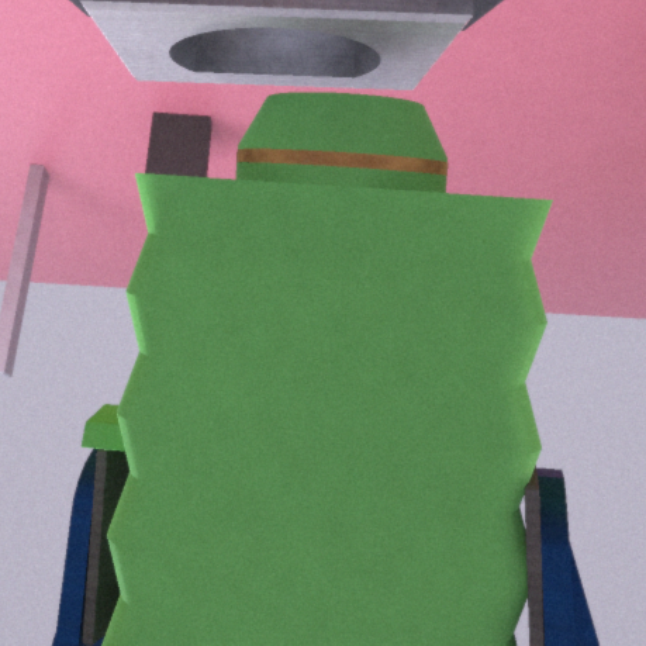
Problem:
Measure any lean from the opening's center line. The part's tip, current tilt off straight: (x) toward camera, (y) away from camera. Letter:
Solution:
x
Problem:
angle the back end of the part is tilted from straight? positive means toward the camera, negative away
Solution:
-6°
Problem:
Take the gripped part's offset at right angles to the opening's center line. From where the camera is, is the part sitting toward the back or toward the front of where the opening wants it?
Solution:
back
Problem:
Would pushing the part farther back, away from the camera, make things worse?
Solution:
Yes
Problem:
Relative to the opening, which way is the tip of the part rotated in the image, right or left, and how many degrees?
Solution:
Right, 2 degrees
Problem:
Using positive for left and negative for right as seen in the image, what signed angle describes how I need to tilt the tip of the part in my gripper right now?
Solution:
2°
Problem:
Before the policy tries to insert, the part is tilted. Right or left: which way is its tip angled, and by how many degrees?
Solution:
Right, 2 degrees
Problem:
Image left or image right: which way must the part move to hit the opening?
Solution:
Image left
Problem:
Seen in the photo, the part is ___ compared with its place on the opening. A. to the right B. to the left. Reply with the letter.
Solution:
A
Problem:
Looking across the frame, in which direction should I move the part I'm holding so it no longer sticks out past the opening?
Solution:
To the left.
